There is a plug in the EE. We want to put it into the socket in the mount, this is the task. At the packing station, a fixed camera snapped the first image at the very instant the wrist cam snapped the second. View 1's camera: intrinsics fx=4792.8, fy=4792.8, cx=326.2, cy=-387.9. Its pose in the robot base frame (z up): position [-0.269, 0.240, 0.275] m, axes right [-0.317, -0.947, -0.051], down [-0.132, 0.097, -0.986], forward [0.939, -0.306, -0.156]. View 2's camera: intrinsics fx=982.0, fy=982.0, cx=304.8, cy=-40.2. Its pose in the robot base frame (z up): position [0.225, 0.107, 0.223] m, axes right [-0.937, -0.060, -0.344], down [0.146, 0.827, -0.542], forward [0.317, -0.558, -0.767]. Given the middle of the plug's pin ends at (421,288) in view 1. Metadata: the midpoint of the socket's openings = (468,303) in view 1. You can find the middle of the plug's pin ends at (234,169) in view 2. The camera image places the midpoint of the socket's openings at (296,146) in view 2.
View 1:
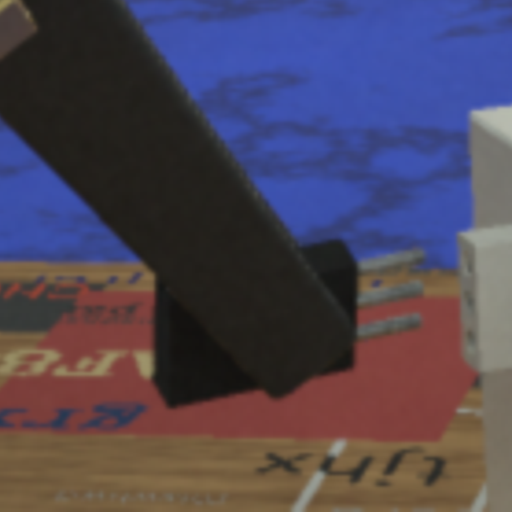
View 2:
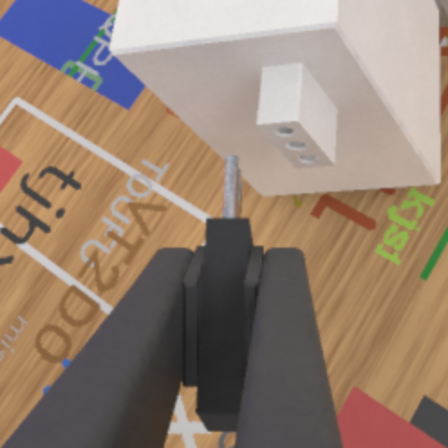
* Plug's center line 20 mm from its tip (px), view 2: (228,305)
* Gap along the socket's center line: 3 mm
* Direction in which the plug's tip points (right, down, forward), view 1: [0.93, -0.15, 0.34]
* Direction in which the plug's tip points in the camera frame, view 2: [0.00, -0.84, 0.54]
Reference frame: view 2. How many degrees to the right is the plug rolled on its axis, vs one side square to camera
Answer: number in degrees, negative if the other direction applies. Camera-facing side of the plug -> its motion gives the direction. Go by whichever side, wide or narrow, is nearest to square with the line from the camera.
-4
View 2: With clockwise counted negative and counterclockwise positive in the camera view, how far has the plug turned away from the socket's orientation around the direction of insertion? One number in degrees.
-20°
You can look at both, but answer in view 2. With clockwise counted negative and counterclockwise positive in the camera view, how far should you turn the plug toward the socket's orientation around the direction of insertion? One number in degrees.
+20°
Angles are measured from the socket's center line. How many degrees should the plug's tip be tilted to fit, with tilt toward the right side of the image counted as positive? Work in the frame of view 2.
4°
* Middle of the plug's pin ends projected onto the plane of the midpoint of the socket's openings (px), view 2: (236,152)
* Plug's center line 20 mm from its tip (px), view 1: (274,319)
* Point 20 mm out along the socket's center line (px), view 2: (286,280)
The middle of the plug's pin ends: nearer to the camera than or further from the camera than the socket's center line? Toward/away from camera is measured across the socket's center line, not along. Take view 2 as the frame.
Further
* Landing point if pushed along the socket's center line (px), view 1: (442,285)
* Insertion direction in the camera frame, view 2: [0.07, -0.83, 0.56]
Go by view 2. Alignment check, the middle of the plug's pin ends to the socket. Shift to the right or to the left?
Right
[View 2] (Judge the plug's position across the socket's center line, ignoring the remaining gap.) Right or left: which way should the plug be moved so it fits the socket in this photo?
right
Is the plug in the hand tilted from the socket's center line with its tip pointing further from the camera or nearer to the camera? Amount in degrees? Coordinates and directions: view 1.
Further, 2 deg
